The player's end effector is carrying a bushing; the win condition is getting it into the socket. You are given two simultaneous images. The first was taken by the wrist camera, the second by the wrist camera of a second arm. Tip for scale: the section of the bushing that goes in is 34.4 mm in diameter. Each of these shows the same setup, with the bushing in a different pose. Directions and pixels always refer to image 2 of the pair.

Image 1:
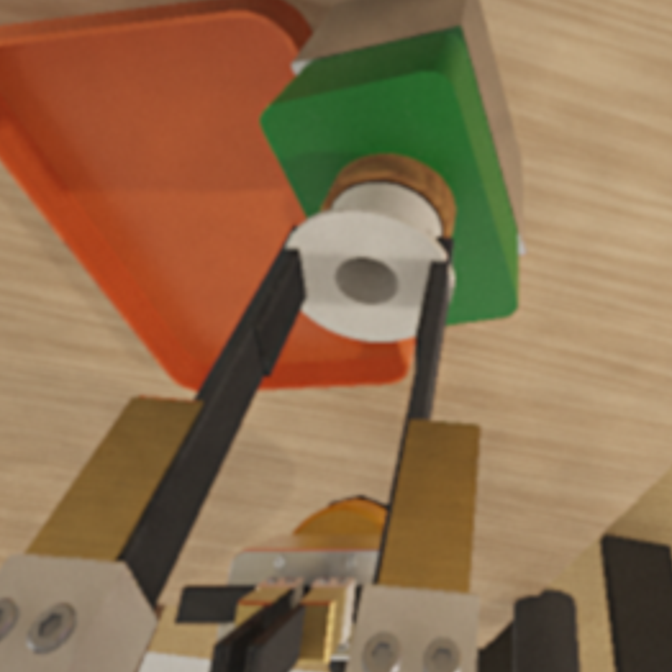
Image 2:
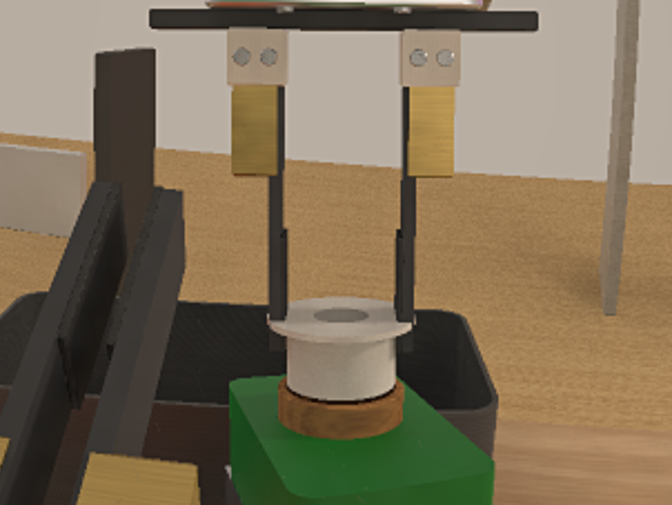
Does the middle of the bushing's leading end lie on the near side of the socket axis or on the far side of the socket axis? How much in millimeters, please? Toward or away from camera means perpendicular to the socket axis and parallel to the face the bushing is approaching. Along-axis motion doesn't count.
far side, 0.1 mm

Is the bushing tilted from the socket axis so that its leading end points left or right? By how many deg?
0°

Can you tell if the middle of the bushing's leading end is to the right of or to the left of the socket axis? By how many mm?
0.0 mm

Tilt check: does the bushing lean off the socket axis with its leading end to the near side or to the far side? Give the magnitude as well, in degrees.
0°
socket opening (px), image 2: (340, 385)

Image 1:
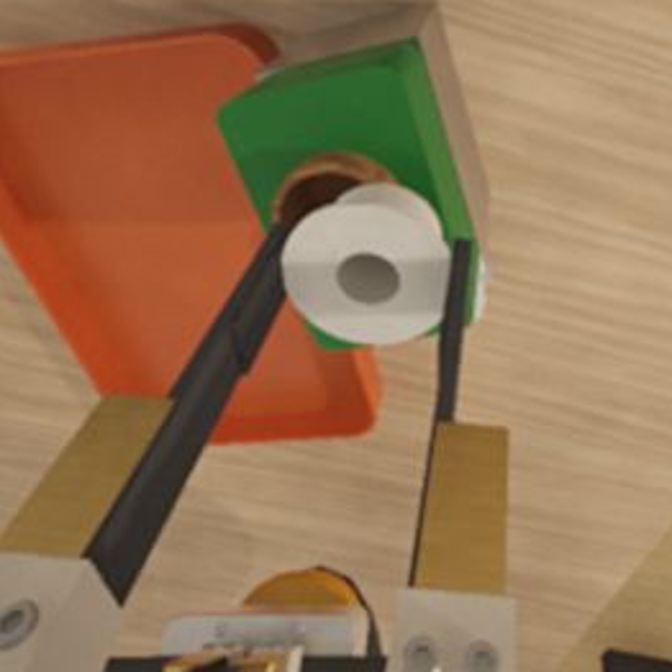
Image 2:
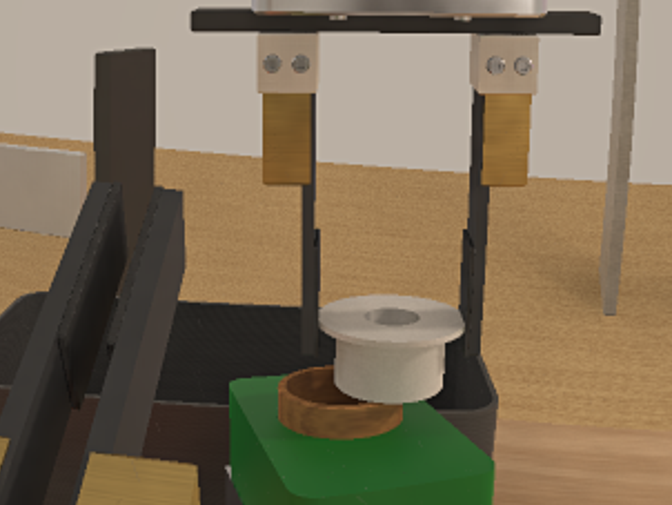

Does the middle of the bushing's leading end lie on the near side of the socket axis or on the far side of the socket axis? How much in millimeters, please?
near side, 0.3 mm

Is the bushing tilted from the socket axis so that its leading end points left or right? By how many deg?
left, 1°

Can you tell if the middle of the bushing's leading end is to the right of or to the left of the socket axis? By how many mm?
right, 15.3 mm

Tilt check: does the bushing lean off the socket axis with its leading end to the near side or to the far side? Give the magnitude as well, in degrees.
far side, 3°
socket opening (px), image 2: (340, 385)

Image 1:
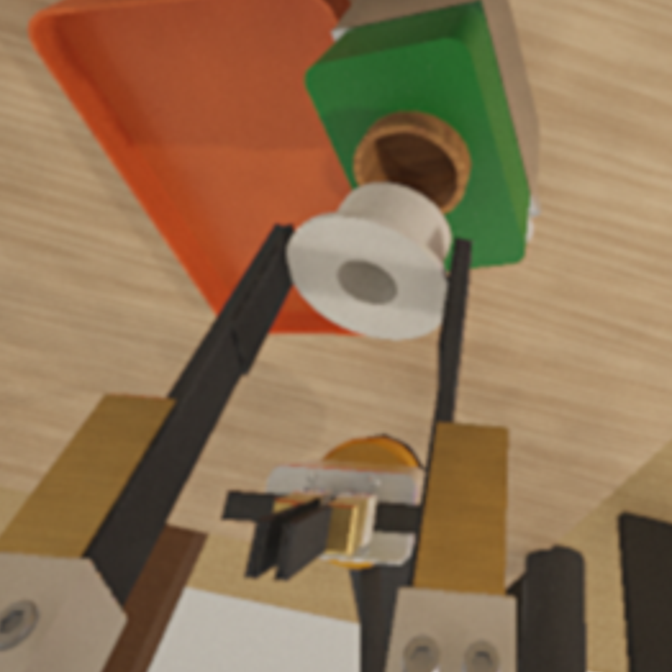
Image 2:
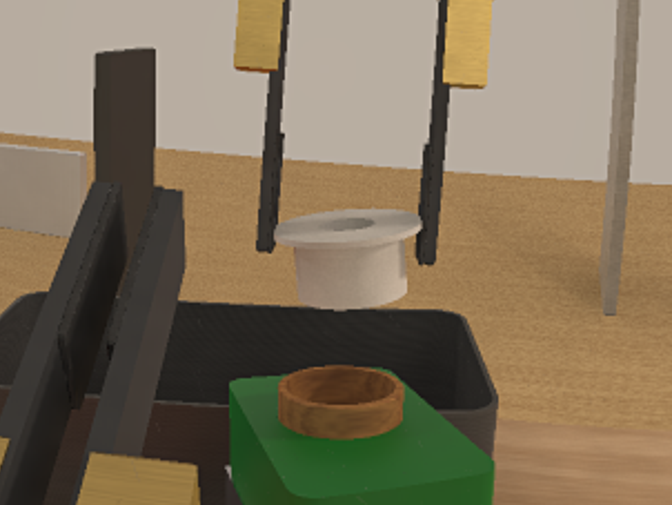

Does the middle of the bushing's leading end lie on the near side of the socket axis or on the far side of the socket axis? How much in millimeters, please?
far side, 1.9 mm

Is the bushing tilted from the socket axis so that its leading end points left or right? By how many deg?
right, 5°

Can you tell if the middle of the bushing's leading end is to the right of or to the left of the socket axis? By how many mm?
right, 3.4 mm

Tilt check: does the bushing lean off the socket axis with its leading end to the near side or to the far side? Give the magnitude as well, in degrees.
far side, 3°
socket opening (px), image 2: (340, 385)

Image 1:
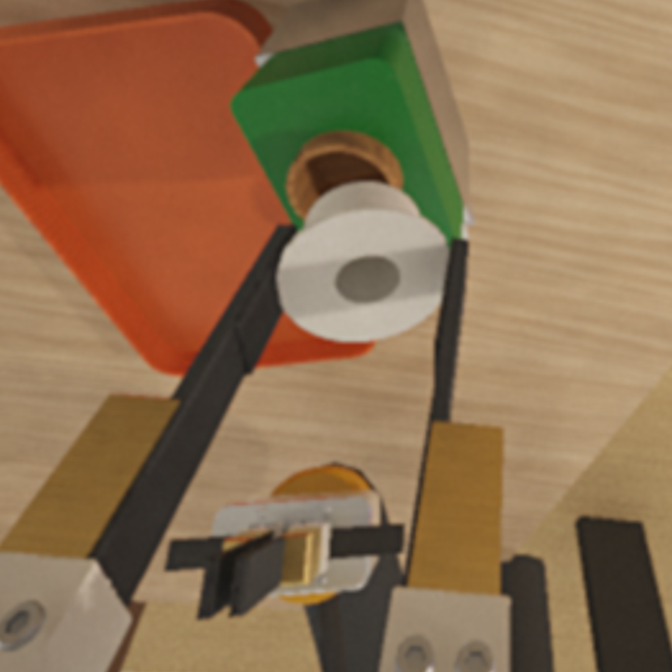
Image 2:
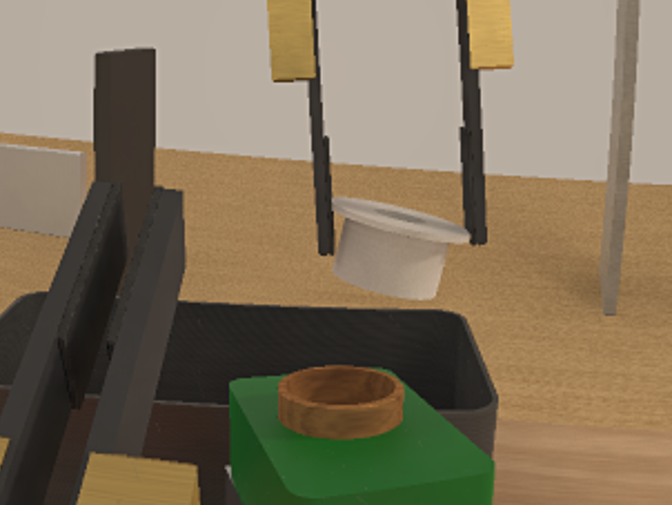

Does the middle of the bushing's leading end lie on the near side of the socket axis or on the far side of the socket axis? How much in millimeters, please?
far side, 9.7 mm

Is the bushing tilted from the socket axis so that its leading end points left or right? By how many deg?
left, 13°

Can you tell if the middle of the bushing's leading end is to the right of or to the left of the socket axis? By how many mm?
right, 13.3 mm

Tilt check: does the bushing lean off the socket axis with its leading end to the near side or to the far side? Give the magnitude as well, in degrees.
near side, 1°
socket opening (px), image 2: (340, 385)

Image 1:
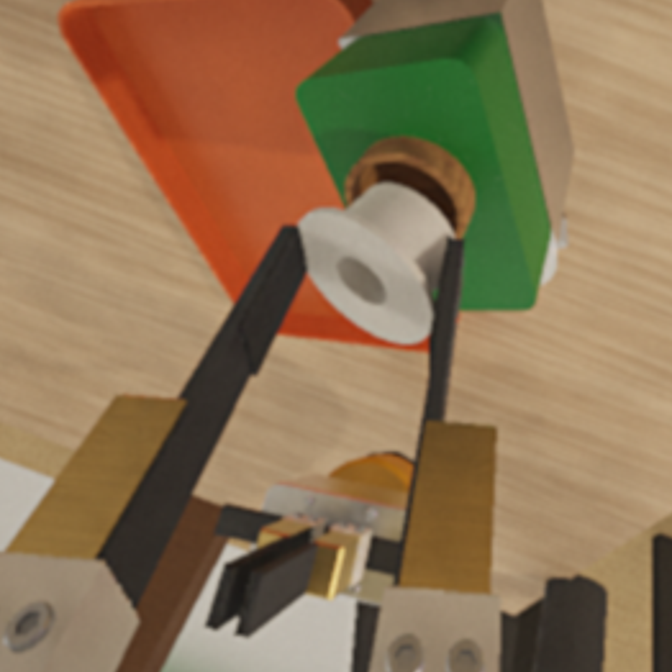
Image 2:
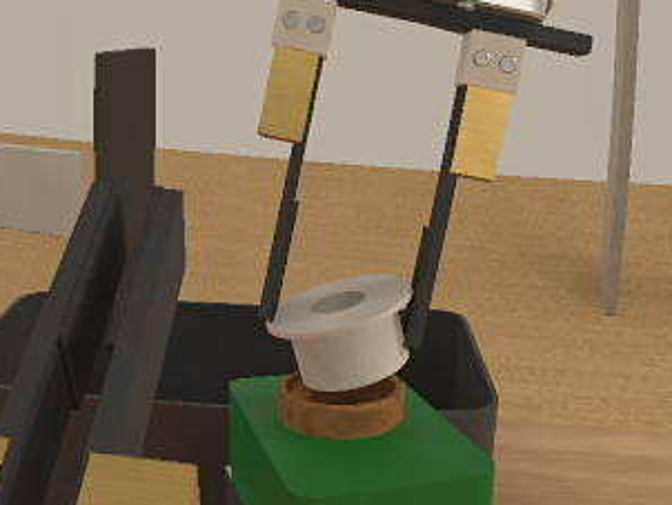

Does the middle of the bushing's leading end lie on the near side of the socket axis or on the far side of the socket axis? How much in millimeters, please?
near side, 1.6 mm

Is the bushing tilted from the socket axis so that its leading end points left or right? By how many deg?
right, 15°

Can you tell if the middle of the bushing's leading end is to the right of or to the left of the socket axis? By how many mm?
right, 4.6 mm

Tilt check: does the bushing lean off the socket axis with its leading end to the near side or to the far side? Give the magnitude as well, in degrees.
far side, 4°
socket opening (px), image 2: (340, 385)

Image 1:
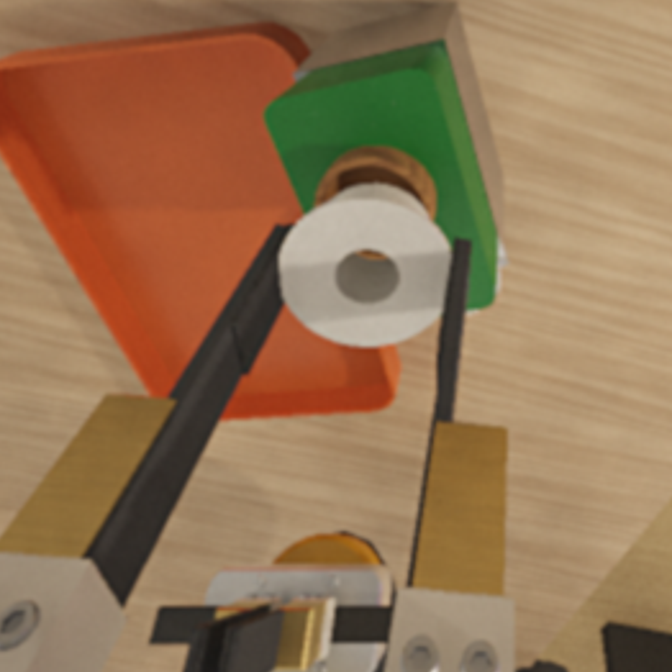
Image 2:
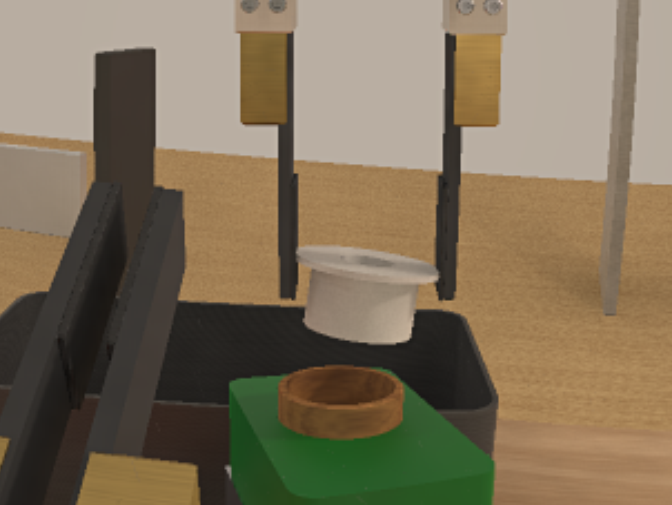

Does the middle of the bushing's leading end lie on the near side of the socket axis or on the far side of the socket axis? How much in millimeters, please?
far side, 3.1 mm

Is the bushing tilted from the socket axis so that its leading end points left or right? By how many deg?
left, 8°

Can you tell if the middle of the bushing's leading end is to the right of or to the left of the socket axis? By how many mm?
right, 5.1 mm

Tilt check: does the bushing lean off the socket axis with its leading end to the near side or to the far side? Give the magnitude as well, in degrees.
near side, 2°
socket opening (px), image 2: (340, 385)
